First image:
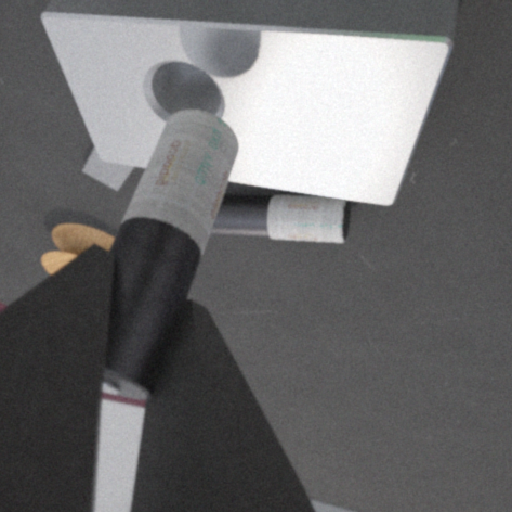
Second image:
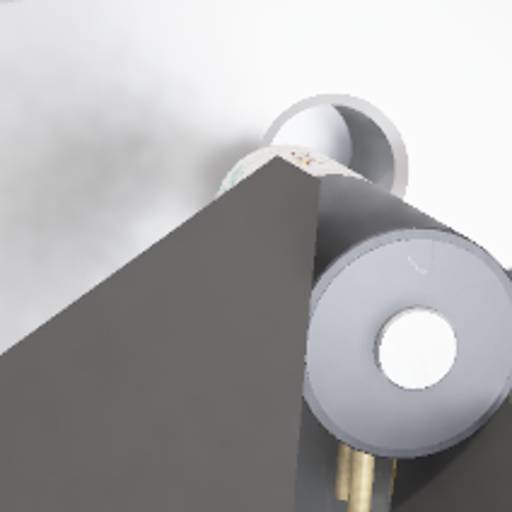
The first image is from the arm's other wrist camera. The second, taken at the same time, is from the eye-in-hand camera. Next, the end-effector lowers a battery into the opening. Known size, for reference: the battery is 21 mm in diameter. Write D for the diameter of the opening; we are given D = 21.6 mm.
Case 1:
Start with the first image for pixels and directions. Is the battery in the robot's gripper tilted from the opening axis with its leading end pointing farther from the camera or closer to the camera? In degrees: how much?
0.0°
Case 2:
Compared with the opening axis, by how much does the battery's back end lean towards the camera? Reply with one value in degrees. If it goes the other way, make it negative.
0.0
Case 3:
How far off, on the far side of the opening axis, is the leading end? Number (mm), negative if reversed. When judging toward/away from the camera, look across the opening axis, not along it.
-6.6
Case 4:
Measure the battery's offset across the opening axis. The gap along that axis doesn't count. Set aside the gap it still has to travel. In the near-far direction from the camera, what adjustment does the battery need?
Move it farther from the camera.
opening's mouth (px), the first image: (183,98)
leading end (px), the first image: (202,139)
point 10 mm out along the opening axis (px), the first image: (172,123)
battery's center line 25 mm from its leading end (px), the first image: (172,213)
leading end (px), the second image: (286,215)
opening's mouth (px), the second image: (334,171)
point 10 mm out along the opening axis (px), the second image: (346,179)
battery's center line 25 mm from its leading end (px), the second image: (317,247)
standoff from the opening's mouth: 16.6 mm
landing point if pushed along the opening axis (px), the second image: (269,198)
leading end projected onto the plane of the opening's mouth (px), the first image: (219,96)
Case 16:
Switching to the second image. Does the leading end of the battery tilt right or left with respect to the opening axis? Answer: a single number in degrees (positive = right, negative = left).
0.0
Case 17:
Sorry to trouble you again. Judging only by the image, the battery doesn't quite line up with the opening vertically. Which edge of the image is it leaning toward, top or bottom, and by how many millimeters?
Bottom, 3.9 mm
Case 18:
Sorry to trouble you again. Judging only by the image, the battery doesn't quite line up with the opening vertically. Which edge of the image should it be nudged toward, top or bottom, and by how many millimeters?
Top, 3.9 mm
